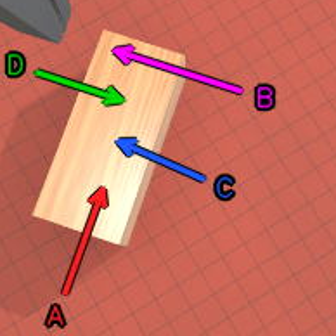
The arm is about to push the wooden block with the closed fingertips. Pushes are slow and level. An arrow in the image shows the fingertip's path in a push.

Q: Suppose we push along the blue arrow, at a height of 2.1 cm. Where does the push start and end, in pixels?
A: From (202, 178) to (119, 141)

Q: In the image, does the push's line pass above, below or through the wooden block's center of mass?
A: Through it

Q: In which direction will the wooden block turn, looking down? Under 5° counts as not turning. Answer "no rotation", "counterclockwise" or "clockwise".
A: no rotation
